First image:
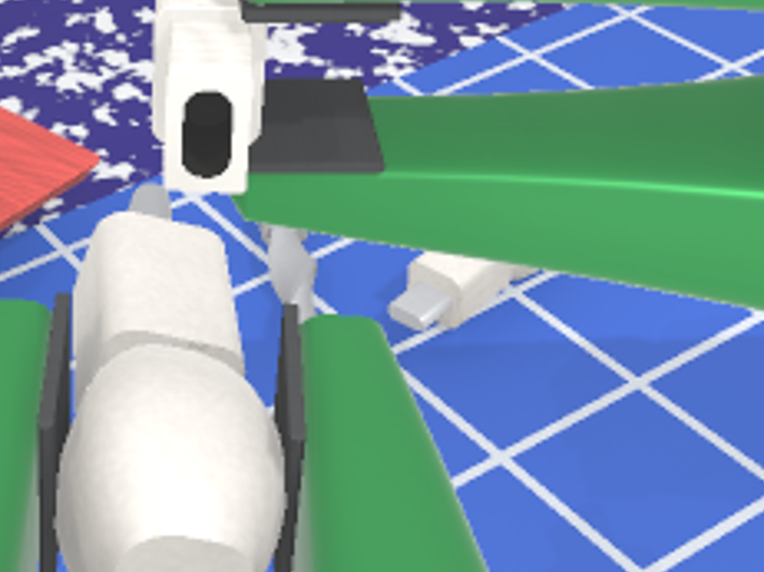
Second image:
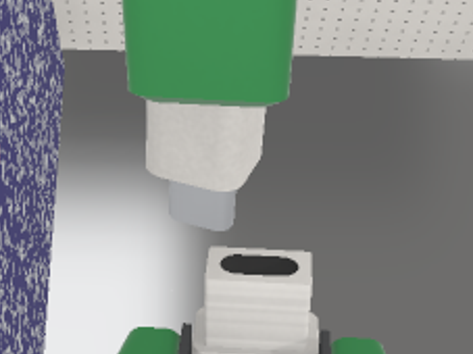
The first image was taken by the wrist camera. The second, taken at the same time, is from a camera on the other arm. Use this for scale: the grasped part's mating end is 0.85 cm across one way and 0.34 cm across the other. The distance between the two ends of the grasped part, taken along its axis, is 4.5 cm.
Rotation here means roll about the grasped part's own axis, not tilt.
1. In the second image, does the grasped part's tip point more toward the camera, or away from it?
Away
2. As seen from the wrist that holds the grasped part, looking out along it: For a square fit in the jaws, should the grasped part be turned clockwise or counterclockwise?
Counterclockwise
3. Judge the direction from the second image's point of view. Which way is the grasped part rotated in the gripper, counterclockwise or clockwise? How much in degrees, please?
16 degrees clockwise
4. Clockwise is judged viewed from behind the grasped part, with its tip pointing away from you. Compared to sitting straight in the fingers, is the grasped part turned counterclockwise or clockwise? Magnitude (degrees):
16 degrees clockwise
